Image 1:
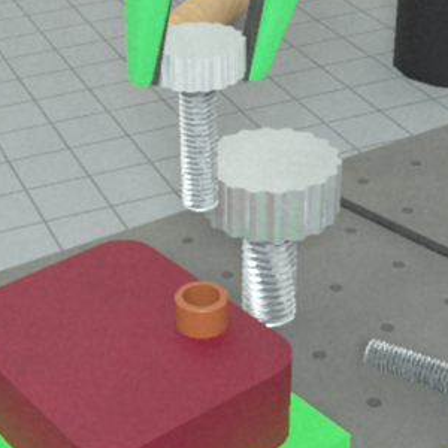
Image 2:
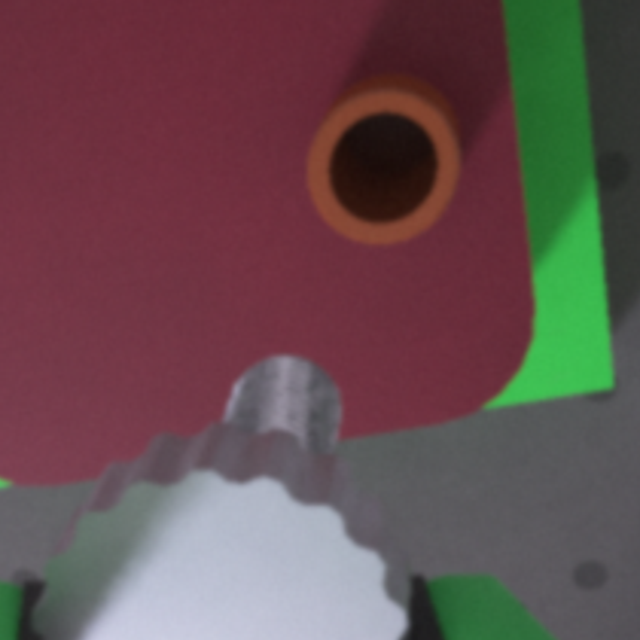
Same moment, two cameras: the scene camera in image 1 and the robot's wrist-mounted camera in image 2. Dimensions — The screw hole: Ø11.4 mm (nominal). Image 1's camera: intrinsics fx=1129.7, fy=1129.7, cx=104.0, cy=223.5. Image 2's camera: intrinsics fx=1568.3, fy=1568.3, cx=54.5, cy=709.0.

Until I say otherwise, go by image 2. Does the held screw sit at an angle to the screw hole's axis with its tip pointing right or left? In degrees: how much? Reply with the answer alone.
0 degrees
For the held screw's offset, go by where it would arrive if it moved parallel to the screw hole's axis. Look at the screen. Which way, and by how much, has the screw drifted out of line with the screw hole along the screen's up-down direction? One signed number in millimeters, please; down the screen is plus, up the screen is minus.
+13 mm
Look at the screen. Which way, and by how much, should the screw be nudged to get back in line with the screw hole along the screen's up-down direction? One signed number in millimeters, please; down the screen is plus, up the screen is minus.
-13 mm
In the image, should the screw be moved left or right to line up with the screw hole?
Right
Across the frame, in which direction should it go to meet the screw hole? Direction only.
right
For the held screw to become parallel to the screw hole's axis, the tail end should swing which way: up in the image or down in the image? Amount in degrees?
0 degrees
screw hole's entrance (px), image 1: (201, 295)
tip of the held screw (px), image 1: (200, 202)
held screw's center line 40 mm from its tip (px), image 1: (197, 65)
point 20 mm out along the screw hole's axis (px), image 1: (200, 238)
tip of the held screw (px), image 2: (286, 407)
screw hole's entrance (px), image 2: (382, 168)
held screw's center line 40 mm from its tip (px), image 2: (229, 602)
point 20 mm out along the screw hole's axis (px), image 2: (373, 210)
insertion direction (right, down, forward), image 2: [0.22, -0.49, 0.84]
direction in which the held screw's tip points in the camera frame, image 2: [0.22, -0.49, 0.84]
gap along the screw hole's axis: 40 mm
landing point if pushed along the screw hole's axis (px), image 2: (321, 288)
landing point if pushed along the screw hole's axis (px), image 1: (203, 323)
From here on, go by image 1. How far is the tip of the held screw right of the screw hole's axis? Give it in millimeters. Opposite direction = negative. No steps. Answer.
0
